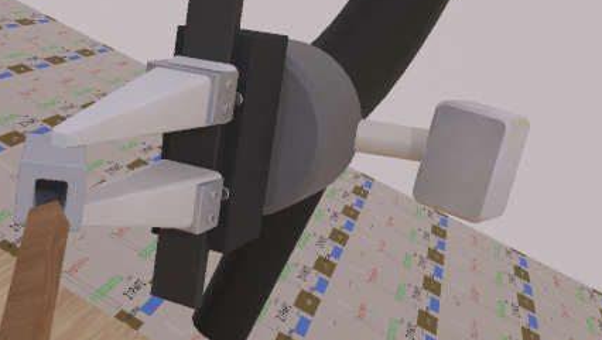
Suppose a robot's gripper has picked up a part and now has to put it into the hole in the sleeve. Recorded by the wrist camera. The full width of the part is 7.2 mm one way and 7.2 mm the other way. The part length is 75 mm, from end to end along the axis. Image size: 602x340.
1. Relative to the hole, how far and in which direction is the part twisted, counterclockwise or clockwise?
It's twisted 29° counterclockwise.
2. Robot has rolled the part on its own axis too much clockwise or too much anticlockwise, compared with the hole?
anticlockwise
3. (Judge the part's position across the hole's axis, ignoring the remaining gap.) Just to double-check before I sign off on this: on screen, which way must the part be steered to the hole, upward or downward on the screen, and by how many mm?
Downward, 2 mm
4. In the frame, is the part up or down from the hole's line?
It's up from the line in the frame.
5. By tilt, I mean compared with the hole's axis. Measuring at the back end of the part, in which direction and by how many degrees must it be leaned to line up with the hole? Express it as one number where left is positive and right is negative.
-6°
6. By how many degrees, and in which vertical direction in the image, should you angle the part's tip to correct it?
21° down
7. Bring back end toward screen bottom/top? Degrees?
Toward screen top, 21°
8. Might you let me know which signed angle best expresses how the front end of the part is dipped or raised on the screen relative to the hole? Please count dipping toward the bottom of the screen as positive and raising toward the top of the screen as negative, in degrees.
-21°
